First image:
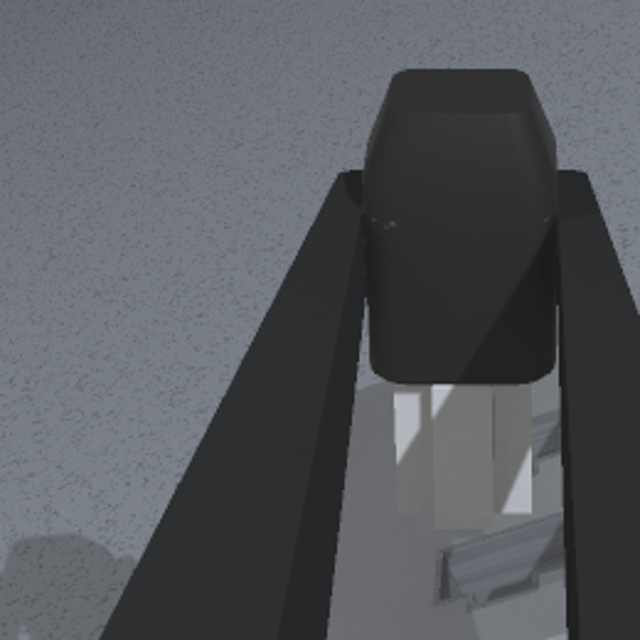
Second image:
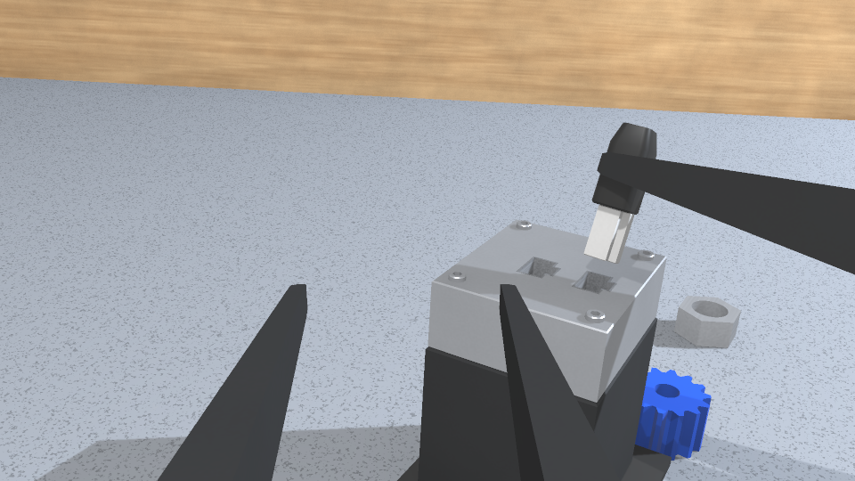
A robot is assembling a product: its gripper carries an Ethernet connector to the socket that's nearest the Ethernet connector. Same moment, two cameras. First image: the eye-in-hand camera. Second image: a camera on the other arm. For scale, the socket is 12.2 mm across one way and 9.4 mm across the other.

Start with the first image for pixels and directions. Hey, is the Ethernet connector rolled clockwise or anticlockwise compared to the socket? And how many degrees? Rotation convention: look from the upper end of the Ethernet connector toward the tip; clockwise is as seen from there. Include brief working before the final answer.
Across its tip, its midline runs from [400, 491] to [531, 491]
Matched to the socket, that would run from [400, 491] to [531, 491]
So it's rolled about 0°
Answer: 0°
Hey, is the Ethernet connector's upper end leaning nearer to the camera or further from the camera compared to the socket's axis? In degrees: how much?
Nearer, 10°
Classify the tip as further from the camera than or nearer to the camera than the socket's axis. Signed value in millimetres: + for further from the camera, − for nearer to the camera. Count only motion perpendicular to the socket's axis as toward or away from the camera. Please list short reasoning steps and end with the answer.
The first image: tip at [465, 491], socket at [503, 557]
The second image: tip at [599, 257], socket at [592, 282]
Let g be the gap along the axis, d the offset away from the first image's camera, and s the offset to the right in the first image
s ≈ -0.6 mm
In the first image it looks 6.5 mm out along the axis: 0.84 g + 0.54 d = 6.5
In the second image it looks 0.8 mm across the axis (right is positive): -1.0 d = 0.8
Solving: g = 8.3 mm, d = -0.8 mm
Answer: -0.8
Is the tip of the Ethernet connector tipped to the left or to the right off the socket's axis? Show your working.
Tip at [465, 491]
30 mm back along its center line: [461, 192]
If it were straight, that would be at [334, 202]
The difference has a component of 118.4 px to the right
At about 12.2 px/mm, that's 118.4 / 12.2 = 9.7 mm
Its upper end leans asin(9.7 / 30) = 19° that way, so its tip points to the left
Answer: Left
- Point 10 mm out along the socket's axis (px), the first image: [463, 468]
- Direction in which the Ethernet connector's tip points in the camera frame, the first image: [0.00, 0.91, 0.42]
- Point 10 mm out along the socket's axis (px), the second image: [597, 251]
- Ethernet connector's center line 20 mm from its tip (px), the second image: [619, 192]
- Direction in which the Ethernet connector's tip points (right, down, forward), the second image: [-0.28, 0.95, 0.11]
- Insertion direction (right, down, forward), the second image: [-0.05, 0.92, 0.39]
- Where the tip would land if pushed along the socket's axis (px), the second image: [595, 283]
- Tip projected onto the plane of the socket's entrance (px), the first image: [499, 564]
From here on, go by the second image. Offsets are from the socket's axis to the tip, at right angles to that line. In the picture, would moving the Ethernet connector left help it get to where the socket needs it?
Yes
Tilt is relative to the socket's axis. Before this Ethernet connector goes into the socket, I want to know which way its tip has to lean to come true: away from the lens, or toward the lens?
Away from the lens
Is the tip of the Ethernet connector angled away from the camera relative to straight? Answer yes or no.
no
